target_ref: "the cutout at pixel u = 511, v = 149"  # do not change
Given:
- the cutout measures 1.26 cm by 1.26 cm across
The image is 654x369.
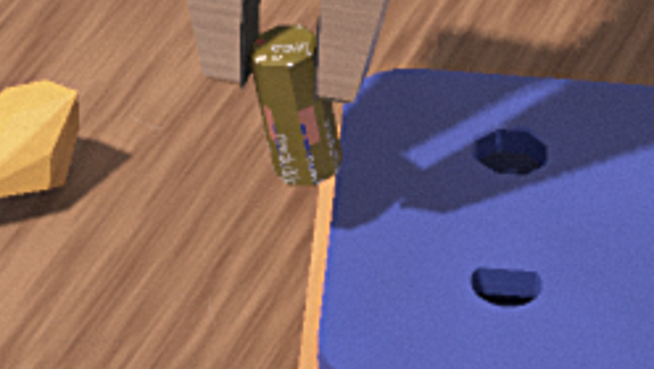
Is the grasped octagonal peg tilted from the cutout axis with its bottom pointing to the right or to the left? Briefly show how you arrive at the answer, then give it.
Bottom at [309, 168]
20 mm back along its center line: [289, 73]
If it were straight, that would be at [313, 74]
The difference has a component of 24.3 px to the left
At about 6.08 px/mm, that's 24.3 / 6.08 = 4.0 mm
Its upper end leans asin(4.0 / 20) = 12° that way, so its bottom points to the right
Answer: Right
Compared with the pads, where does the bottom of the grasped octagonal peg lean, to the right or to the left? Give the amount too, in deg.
Right, 10°
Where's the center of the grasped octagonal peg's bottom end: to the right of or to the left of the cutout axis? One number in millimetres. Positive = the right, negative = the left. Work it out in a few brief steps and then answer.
Bottom at [309, 168], cutout at [511, 149]
Gap along the axis ≈ 12.6 mm
Pushed straight in, it lands at [307, 225]
Its miss has a component of 198.3 px to the left
Scale that way ≈ 5.73 px/mm
Offset = 198.3 / 5.73 = 34.6 mm
Answer: -34.6
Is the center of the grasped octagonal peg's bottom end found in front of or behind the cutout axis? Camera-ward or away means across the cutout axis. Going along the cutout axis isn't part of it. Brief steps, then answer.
Bottom at [309, 168], cutout at [511, 149]
Gap along the axis ≈ 12.6 mm
Pushed straight in, it lands at [307, 225]
Its miss has a component of 90.1 px toward the viewer
Scale that way ≈ 3.65 px/mm
Offset = 90.1 / 3.65 = 24.7 mm
Answer: In front
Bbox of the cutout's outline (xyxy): [475, 126, 547, 172]
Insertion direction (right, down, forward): [-0.05, 0.77, 0.64]
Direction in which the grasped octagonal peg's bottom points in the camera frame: [0.15, 0.77, 0.62]
